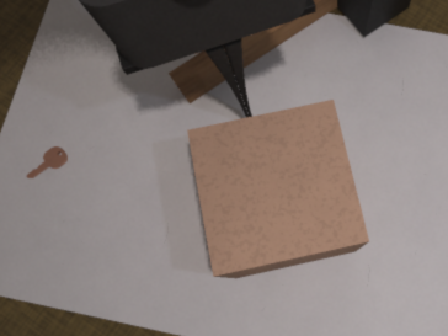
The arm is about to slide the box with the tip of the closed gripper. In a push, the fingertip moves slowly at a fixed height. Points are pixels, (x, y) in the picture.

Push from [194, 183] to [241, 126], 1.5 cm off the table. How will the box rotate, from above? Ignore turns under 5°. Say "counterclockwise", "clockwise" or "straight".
clockwise
